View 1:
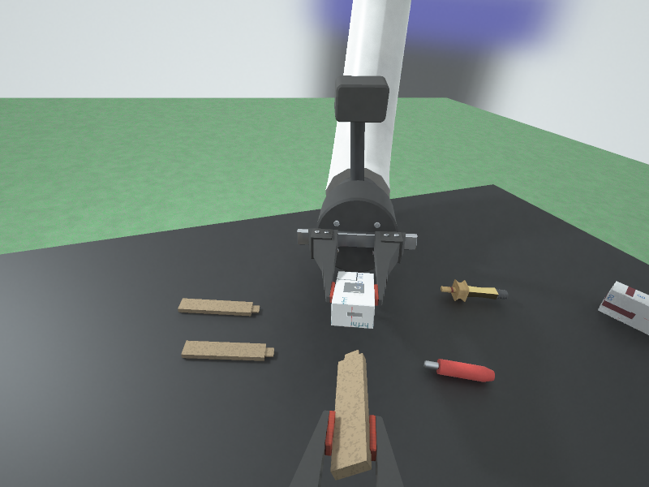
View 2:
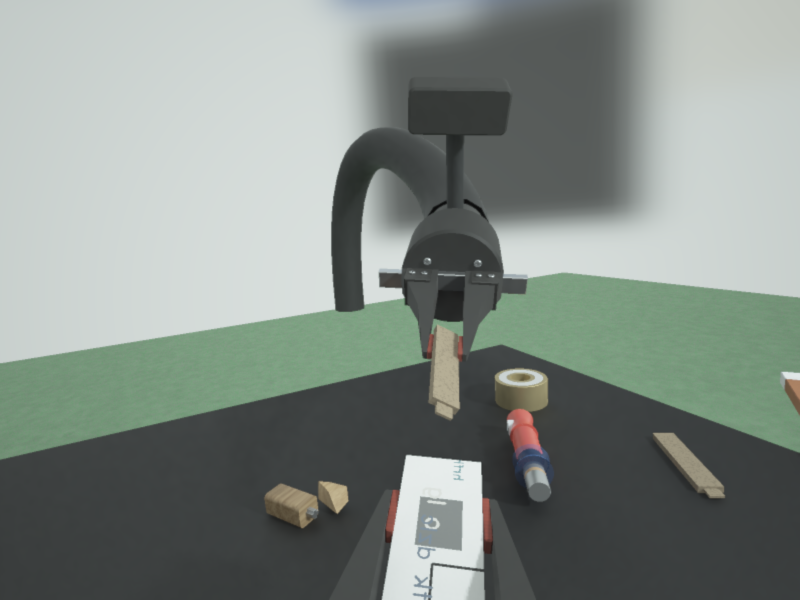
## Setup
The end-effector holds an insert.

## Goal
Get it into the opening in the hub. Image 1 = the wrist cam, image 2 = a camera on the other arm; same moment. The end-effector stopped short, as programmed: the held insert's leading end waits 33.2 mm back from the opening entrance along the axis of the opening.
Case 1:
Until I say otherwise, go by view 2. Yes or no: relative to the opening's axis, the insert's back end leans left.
Yes
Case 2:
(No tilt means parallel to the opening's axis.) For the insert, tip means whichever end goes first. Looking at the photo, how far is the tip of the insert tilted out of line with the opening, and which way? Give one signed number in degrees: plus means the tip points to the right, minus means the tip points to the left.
2°
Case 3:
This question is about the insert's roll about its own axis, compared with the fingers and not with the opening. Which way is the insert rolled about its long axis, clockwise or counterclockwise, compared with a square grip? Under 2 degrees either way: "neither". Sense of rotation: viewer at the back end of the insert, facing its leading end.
Counterclockwise
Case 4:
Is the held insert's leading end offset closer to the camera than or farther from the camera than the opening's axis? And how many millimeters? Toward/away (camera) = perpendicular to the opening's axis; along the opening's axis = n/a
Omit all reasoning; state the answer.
Farther, 4 mm
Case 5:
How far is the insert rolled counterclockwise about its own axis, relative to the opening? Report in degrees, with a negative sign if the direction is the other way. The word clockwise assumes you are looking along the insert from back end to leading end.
27
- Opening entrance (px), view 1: [354, 314]
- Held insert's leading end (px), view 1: [352, 353]
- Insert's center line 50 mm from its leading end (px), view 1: [351, 429]
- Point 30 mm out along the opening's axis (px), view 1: [352, 342]
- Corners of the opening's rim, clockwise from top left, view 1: [347, 312], [361, 313], [361, 317], [347, 316]
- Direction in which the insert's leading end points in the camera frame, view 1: [0.08, -0.27, 0.96]
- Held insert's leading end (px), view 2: [443, 416]
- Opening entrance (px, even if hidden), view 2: [439, 471]
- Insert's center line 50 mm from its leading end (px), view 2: [445, 349]
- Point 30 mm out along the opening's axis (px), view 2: [444, 413]
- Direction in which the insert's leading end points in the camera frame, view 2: [-0.11, 0.45, -0.88]
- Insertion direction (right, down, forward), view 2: [-0.14, 0.45, -0.88]
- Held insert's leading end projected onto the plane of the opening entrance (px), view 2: [438, 480]
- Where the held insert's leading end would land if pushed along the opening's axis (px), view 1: [354, 321]
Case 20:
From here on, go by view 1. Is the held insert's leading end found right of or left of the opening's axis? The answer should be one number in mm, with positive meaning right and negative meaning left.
0
